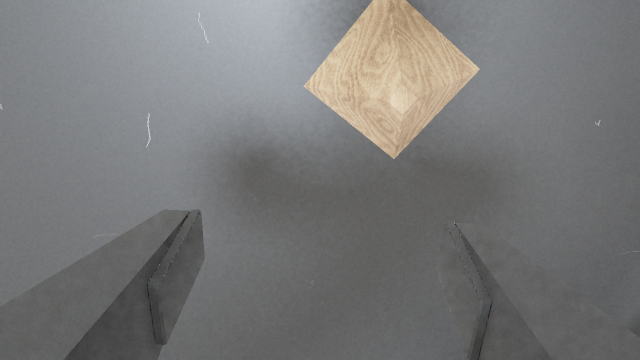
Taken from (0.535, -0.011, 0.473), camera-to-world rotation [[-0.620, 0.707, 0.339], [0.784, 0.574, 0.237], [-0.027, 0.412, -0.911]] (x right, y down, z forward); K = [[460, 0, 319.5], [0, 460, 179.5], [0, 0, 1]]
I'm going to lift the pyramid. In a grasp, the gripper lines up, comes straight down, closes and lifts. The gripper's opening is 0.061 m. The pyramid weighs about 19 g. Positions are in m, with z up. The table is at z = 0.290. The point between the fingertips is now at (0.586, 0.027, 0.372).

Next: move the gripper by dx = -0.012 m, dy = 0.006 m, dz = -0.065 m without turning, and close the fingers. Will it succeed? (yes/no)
no

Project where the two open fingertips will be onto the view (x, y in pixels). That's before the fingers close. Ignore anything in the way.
(277, 133) and (438, 140)

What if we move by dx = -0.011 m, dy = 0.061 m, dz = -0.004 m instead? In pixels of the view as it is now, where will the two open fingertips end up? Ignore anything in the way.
(405, 316) and (617, 327)

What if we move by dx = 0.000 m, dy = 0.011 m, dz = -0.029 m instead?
(256, 206) and (445, 214)

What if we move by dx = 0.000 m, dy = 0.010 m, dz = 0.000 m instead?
(234, 254) and (466, 265)

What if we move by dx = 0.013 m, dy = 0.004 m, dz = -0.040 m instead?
(222, 205) and (397, 213)

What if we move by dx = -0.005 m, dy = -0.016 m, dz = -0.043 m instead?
(204, 132) and (387, 140)

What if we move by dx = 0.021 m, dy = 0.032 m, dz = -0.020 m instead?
(267, 300) and (453, 308)
